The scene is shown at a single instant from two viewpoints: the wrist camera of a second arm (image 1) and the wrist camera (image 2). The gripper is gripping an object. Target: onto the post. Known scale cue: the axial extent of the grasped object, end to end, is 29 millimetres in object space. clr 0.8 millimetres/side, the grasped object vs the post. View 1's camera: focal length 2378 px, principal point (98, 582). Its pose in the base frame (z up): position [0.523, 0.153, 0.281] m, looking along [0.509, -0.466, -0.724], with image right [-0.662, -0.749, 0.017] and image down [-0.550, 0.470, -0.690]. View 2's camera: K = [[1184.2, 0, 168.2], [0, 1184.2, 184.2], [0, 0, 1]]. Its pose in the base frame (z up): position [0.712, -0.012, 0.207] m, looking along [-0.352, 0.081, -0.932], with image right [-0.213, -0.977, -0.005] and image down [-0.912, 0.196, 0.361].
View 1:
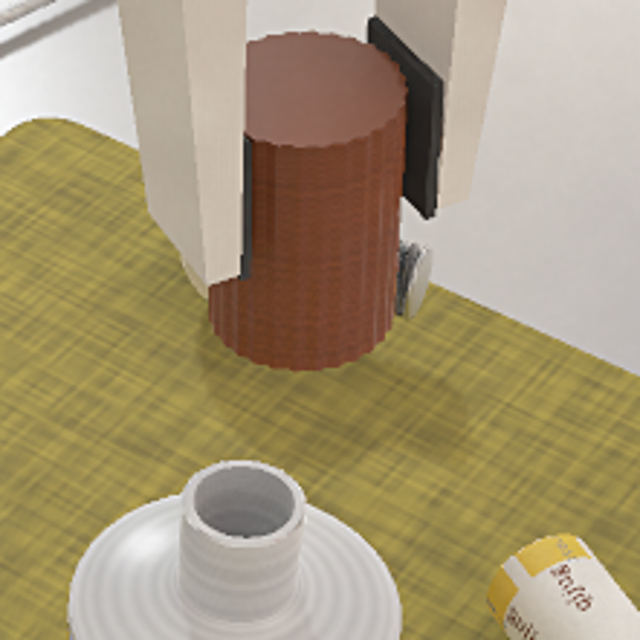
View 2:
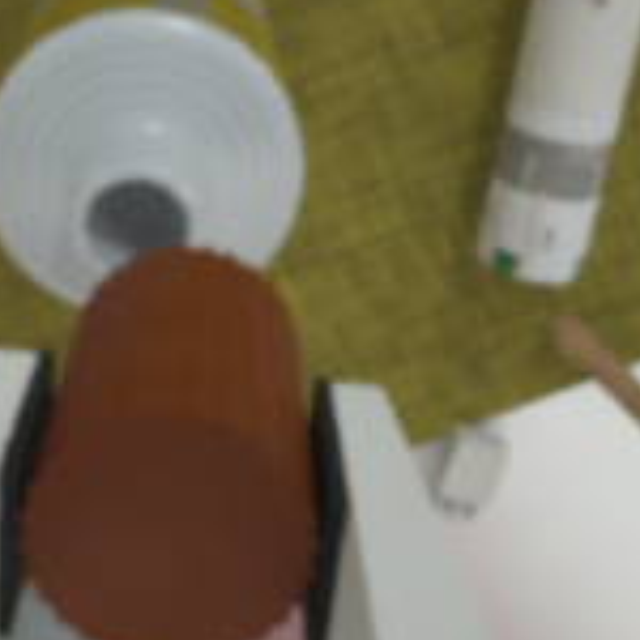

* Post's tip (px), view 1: (243, 501)
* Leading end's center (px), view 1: (301, 310)
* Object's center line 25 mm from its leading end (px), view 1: (305, 123)
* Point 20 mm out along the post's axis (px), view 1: (254, 374)
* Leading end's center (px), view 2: (186, 348)
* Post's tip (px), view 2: (136, 228)
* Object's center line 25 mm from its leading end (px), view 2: (171, 507)
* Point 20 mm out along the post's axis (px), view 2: (130, 309)
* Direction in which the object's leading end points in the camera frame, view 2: [0.06, -0.33, 0.94]
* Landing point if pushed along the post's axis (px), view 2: (184, 230)
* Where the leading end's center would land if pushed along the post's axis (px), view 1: (283, 487)

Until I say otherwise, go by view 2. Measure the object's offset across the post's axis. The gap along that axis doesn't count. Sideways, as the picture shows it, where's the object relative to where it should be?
Too far right

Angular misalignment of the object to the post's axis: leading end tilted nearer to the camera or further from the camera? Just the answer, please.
Further

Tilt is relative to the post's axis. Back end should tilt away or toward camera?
away

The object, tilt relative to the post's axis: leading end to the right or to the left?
Right

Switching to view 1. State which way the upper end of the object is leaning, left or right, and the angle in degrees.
Left, 4 degrees
